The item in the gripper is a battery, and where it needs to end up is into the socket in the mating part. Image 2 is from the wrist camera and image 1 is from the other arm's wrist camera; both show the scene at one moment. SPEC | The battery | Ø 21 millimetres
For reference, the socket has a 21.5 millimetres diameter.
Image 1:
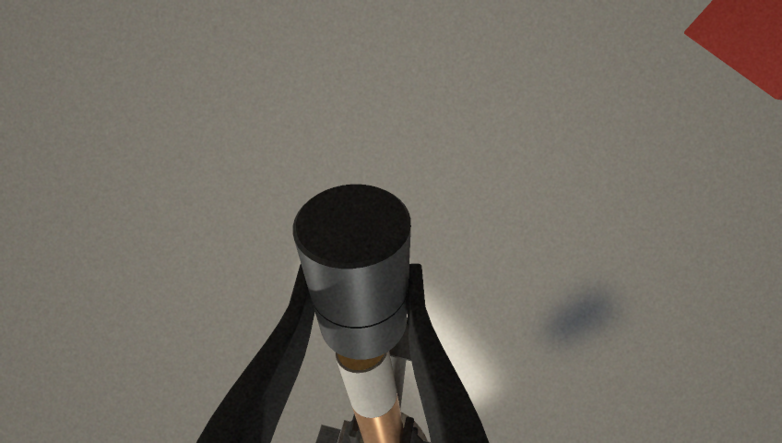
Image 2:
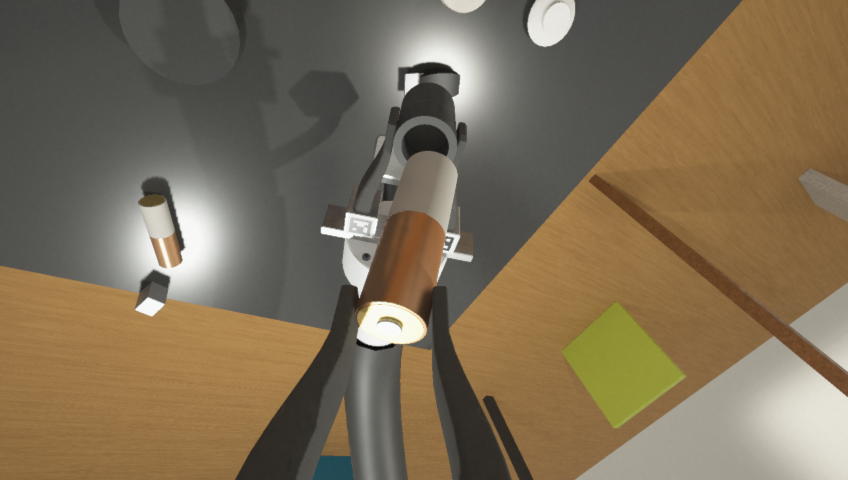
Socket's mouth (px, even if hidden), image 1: x=363, y=317
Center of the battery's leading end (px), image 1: x=361, y=348
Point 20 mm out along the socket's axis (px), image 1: x=366, y=346
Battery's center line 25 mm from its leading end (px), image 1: x=370, y=383
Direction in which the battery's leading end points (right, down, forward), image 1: [-0.11, -0.79, -0.60]
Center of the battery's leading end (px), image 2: x=430, y=173
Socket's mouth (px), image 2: x=425, y=147
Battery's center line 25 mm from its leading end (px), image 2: x=419, y=216
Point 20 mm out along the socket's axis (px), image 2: x=423, y=168
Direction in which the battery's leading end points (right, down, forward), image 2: [0.18, -0.73, 0.66]
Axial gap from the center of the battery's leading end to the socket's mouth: 28.5 mm
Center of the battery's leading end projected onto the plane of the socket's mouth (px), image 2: x=432, y=141
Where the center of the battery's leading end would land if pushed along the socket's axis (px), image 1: x=356, y=309

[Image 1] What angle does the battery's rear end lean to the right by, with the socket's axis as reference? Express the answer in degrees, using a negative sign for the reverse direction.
4

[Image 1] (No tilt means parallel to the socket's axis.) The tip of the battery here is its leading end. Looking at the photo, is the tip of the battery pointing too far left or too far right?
It's pointing too far left.

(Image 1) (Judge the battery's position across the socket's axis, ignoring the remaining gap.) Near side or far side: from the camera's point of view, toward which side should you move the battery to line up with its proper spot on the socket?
Near side

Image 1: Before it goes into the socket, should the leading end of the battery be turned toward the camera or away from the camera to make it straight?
toward

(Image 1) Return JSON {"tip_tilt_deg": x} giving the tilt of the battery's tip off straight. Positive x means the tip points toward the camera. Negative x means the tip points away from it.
{"tip_tilt_deg": -10}

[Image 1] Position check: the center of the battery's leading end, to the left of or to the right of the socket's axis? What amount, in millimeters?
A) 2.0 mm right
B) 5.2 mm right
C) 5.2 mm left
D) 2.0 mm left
D

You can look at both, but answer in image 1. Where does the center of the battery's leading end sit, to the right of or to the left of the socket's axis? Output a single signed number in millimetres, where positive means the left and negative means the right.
2.0

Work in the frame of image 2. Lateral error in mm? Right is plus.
3.2 mm
